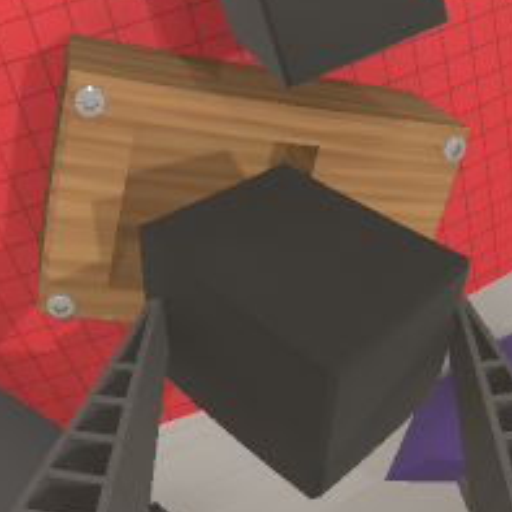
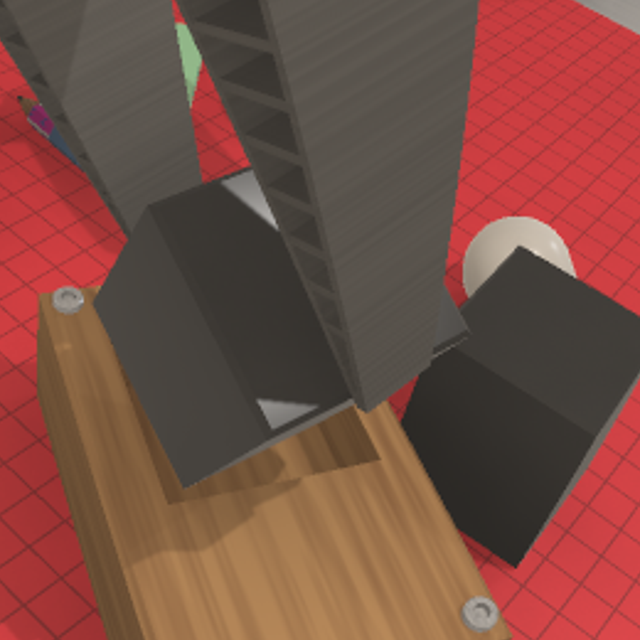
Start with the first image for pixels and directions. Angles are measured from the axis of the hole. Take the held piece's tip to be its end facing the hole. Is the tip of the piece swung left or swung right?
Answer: It's swung left.

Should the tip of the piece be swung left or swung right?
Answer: It should be swung right.

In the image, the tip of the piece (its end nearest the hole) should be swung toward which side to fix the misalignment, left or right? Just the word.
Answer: right

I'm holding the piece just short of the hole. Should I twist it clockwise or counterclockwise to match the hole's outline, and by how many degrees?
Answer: Clockwise, 15 degrees.

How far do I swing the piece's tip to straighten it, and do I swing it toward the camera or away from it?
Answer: 14°, away from the camera

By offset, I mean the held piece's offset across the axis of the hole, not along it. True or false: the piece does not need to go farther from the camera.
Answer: True

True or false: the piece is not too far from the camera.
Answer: False

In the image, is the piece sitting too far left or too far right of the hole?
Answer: Left
